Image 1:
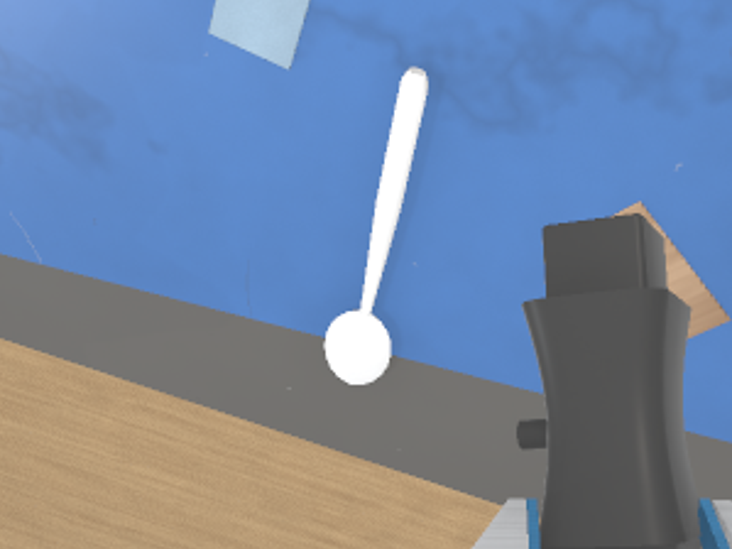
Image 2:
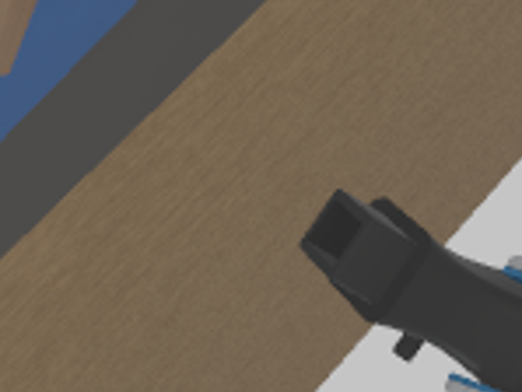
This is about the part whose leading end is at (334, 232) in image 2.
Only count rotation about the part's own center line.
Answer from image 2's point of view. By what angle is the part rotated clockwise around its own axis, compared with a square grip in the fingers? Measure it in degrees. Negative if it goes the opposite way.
18
